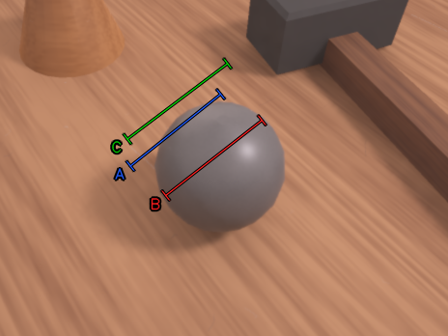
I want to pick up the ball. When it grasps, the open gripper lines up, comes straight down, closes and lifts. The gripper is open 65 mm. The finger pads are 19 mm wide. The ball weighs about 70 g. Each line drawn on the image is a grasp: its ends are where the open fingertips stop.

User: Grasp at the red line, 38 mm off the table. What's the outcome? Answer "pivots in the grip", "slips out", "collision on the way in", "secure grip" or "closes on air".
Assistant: secure grip
